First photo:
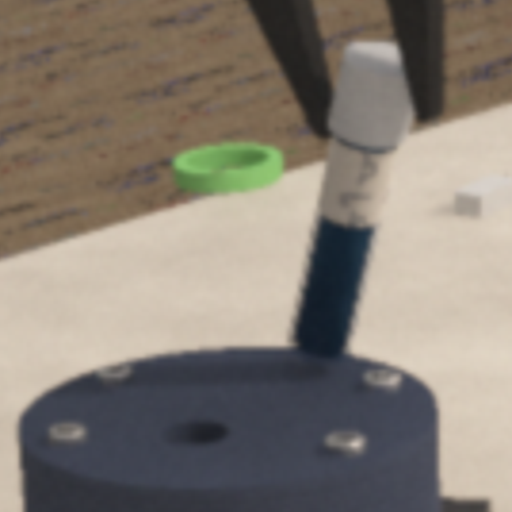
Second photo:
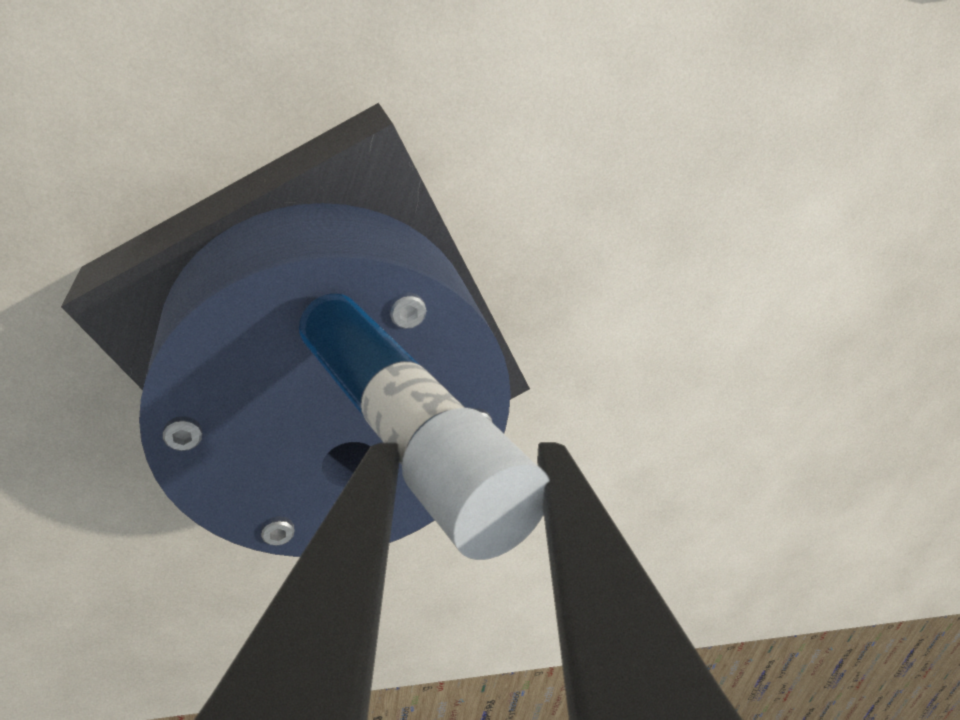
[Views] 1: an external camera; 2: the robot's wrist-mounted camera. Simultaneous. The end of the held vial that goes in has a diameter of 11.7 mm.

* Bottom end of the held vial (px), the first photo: (317, 349)
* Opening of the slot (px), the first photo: (194, 433)
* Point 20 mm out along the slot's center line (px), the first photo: (189, 324)
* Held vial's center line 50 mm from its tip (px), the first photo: (374, 100)
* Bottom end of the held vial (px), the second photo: (328, 321)
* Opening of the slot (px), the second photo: (351, 464)
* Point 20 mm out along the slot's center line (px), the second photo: (362, 530)
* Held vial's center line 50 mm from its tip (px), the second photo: (470, 477)
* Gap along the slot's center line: 4 mm
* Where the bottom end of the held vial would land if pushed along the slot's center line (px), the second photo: (326, 311)
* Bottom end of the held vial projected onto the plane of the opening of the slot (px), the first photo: (318, 371)
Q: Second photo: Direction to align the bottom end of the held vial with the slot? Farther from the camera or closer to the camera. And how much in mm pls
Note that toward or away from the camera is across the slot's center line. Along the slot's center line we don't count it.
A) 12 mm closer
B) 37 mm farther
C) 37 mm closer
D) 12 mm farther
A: B
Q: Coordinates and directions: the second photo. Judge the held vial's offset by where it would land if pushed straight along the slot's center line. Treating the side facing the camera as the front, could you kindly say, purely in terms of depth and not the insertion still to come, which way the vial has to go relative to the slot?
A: Toward the back
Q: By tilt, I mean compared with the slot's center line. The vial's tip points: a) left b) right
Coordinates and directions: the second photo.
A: a
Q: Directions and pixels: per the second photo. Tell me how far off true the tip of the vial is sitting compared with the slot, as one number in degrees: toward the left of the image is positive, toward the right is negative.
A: 17°
